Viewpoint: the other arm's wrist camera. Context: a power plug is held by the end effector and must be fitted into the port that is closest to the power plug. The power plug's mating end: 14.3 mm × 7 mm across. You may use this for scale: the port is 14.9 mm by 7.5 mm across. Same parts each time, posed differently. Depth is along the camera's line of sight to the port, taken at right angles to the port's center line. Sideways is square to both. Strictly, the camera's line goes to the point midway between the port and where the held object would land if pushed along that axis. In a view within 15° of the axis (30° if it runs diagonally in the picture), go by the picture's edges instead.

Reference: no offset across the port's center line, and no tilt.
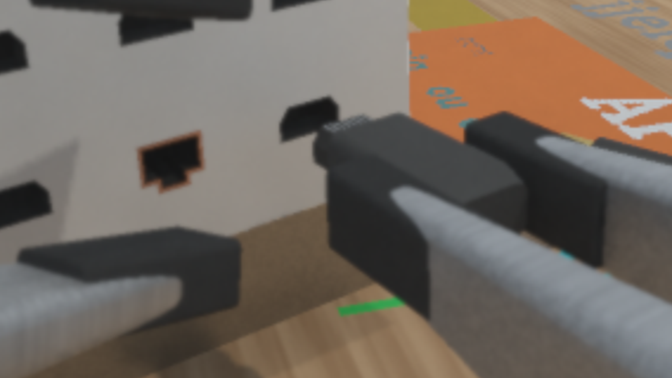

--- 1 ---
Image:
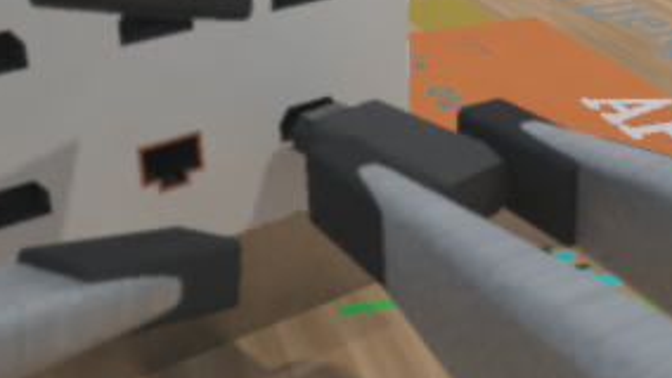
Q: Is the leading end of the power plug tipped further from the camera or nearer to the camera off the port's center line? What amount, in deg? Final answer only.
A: 6° nearer

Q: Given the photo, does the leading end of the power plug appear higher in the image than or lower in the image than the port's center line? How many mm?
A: 0.1 mm lower

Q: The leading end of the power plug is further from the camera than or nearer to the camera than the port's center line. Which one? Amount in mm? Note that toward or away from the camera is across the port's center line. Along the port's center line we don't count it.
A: 0.1 mm nearer

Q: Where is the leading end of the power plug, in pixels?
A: (318, 123)

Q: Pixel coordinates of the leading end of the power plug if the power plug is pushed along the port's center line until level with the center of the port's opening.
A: (309, 118)

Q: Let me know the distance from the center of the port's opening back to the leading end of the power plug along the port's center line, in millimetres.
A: 3.5
